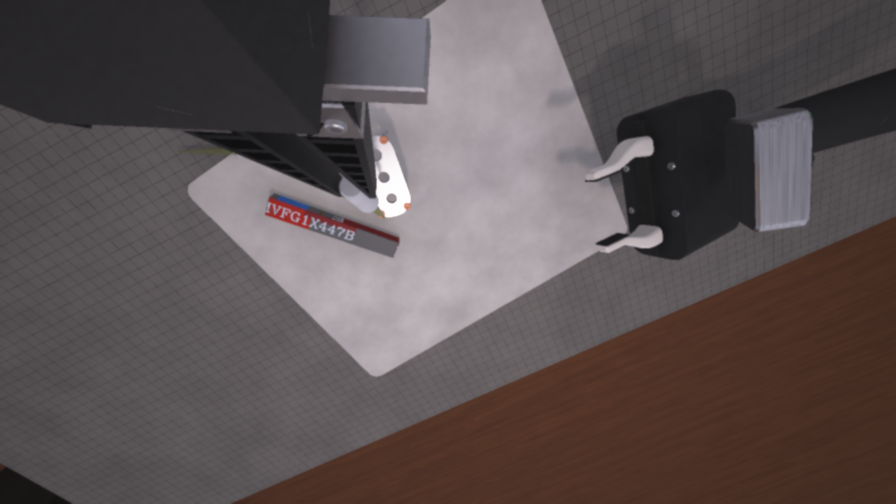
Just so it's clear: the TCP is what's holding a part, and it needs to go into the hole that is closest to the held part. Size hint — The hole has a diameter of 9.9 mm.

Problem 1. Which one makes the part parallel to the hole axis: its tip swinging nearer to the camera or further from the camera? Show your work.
Tip at [384, 217]
50 mm back along its center line: [368, 202]
If it were straight, that would be at [381, 244]
The difference has a component of 36.7 px nearer to the camera
At about 1.58 px/mm, that's 36.7 / 1.58 = 23.2 mm
Its rear end leans asin(23.2 / 50) = 28° that way, so its tip points further from the camera
Answer: nearer
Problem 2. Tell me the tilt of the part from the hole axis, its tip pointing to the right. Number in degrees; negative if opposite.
11
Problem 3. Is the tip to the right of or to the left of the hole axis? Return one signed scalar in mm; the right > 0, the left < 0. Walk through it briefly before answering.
Tip at [384, 217], hole at [391, 198]
Gap along the axis ≈ 45.7 mm
Pushed straight in, it lands at [386, 199]
Its miss has a component of 4.9 px to the left
Scale that way ≈ 1.19 px/mm
Offset = 4.9 / 1.19 = 4.1 mm
Answer: -4.1
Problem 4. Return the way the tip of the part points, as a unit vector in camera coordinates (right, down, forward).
[0.01, 0.08, 1.00]
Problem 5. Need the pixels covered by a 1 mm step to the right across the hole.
1.2
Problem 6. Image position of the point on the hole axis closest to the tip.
[390, 215]
